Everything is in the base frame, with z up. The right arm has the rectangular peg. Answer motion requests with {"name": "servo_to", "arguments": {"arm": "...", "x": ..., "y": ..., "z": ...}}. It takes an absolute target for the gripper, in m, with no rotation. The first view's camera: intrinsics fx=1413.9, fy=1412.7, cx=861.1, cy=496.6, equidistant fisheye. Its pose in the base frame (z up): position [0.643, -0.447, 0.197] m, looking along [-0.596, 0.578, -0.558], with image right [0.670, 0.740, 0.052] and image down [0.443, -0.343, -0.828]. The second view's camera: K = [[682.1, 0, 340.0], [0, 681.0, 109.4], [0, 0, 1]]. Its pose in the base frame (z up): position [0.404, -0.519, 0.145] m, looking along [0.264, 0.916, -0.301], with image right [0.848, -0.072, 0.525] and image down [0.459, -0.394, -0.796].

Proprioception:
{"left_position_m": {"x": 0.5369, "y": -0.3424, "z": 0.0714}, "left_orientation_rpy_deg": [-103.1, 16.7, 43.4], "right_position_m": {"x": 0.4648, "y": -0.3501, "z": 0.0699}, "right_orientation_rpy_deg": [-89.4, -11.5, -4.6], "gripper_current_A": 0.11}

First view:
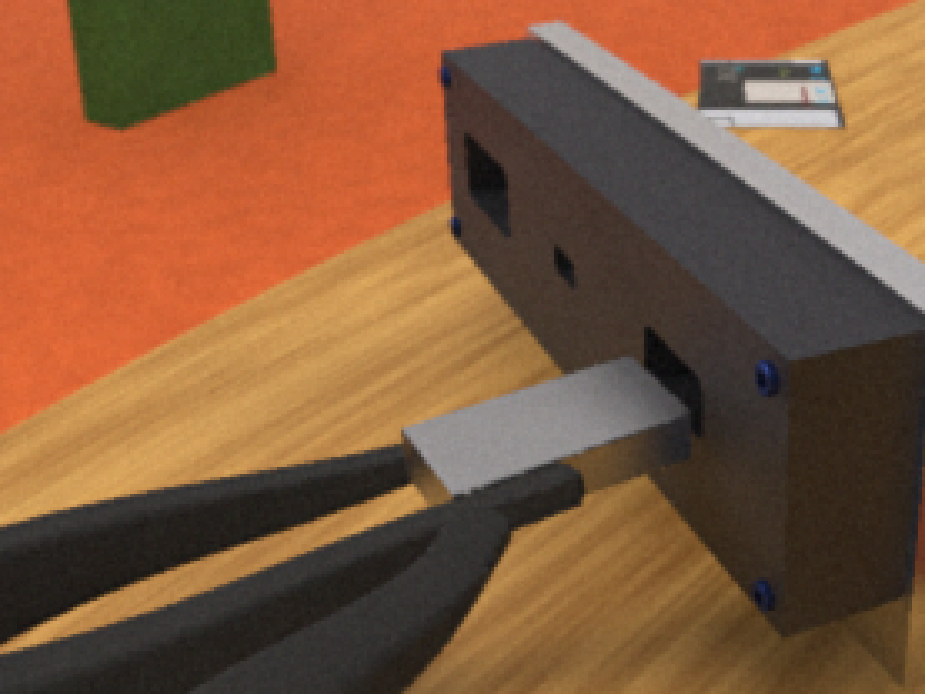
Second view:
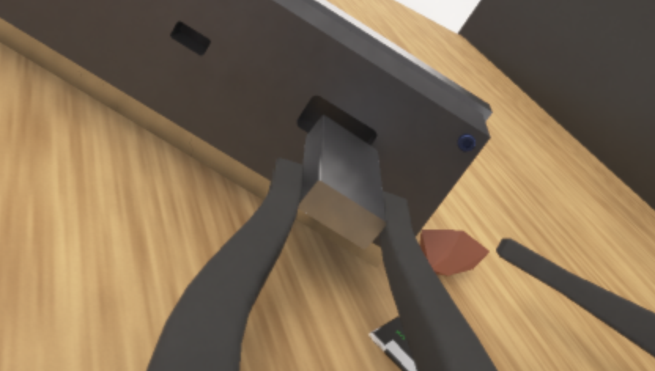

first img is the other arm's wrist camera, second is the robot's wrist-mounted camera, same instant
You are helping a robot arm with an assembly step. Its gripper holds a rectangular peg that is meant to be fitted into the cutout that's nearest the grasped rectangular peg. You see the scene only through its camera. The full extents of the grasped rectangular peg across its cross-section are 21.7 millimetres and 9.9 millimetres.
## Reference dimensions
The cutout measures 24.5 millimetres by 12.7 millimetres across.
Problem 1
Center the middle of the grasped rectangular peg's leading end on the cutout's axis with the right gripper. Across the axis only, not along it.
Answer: {"name": "servo_to", "arguments": {"arm": "right", "x": 0.4611, "y": -0.3494, "z": 0.0719}}
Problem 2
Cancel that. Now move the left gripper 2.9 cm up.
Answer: {"name": "servo_to", "arguments": {"arm": "left", "x": 0.5369, "y": -0.3424, "z": 0.1004}}
